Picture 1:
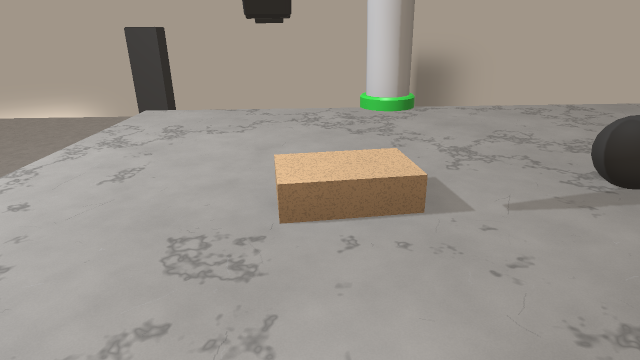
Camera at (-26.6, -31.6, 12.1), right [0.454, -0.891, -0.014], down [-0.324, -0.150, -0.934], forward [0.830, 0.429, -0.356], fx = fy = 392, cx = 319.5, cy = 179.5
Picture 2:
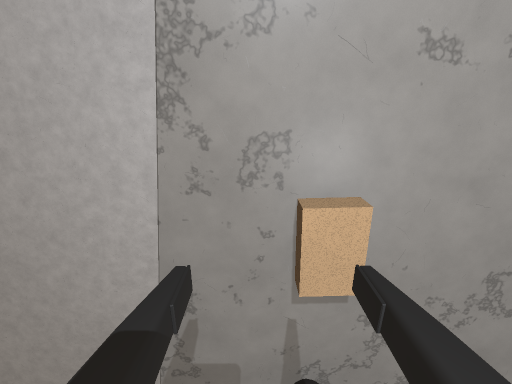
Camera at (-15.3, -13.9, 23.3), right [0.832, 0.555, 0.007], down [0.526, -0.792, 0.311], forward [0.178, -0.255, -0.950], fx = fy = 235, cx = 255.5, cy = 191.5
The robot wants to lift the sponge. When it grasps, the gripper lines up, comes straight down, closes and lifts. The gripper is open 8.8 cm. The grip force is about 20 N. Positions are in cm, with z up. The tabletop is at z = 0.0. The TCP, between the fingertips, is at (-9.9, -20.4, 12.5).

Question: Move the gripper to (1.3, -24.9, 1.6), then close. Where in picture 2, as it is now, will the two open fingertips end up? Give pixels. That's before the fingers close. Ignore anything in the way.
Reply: (284, 287) and (362, 287)

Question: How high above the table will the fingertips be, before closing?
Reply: 1.6 cm

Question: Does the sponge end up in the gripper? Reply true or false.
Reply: true

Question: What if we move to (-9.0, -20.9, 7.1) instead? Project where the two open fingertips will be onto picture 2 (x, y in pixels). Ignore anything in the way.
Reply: (215, 241) and (328, 240)

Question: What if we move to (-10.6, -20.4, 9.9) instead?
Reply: (192, 245) and (328, 245)
